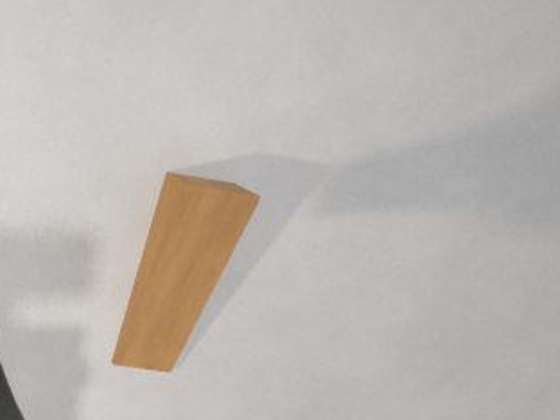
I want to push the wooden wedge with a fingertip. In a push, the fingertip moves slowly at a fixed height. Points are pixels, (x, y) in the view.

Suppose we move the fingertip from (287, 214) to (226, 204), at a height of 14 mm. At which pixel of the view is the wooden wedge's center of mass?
(181, 261)

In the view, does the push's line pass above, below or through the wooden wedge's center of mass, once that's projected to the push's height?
Above it

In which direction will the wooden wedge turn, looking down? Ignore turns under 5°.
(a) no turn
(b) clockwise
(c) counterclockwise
c
